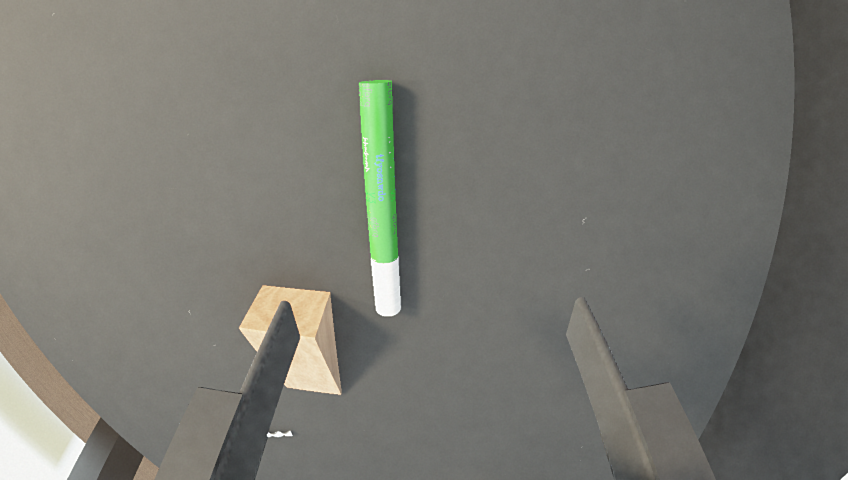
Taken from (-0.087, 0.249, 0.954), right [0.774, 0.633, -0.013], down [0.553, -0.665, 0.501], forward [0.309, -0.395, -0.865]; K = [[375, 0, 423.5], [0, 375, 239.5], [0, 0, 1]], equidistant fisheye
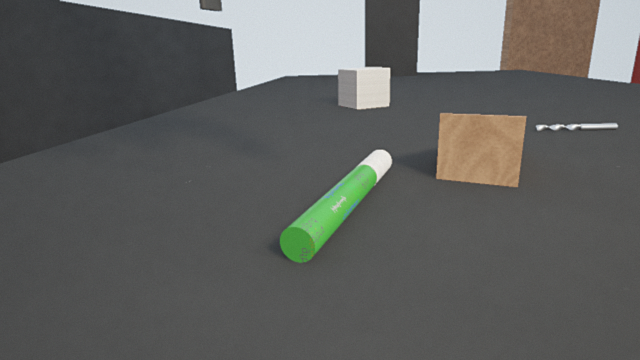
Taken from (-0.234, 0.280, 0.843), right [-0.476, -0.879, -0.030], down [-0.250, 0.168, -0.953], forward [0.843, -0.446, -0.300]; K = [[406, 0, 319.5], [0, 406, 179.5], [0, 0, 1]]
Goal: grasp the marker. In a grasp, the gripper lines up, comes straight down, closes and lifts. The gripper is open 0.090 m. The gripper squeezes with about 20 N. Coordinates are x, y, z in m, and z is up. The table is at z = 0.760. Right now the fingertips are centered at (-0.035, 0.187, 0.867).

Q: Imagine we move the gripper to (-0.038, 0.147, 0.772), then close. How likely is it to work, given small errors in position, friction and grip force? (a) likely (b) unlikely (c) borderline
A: c

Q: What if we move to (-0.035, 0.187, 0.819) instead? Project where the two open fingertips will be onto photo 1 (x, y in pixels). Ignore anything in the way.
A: (327, 246) and (537, 244)

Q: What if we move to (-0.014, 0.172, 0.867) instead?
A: (327, 371) and (570, 366)
